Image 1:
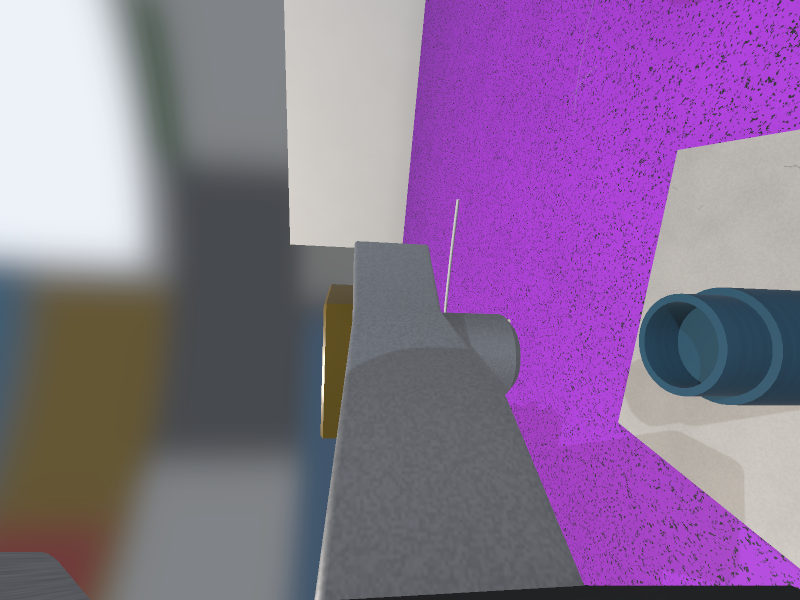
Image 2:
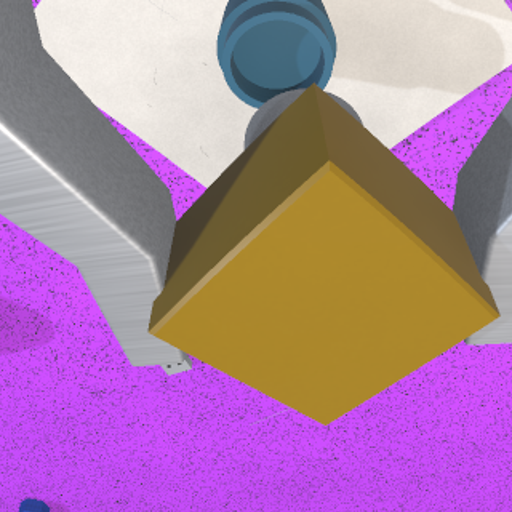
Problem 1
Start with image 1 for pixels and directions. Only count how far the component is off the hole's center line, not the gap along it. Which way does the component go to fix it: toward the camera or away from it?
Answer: Toward the camera, 2 mm.

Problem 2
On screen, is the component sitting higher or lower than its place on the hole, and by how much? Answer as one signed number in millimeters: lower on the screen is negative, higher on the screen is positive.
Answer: -3 mm

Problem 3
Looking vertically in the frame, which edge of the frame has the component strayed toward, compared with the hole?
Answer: The bottom edge

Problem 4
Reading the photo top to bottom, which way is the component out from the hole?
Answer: Toward the bottom
